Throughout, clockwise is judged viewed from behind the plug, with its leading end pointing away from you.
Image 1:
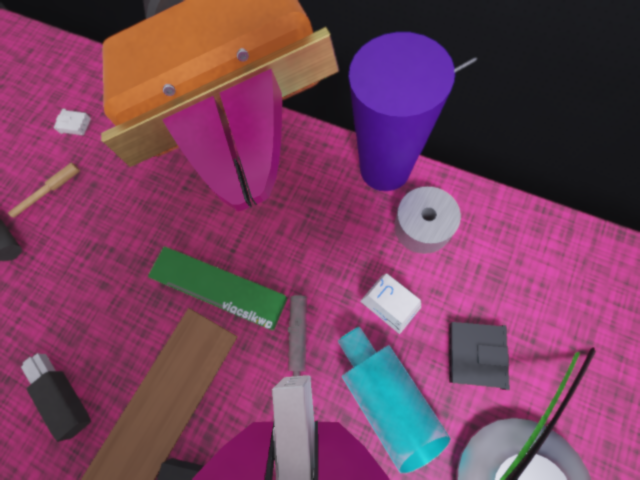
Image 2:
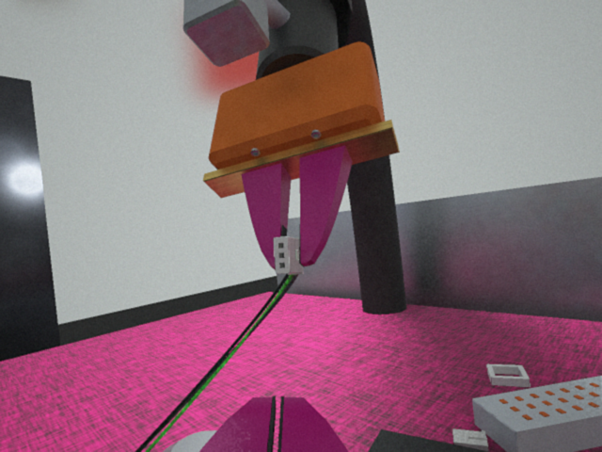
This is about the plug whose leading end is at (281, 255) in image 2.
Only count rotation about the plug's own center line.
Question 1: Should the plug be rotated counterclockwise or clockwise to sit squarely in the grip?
Clockwise
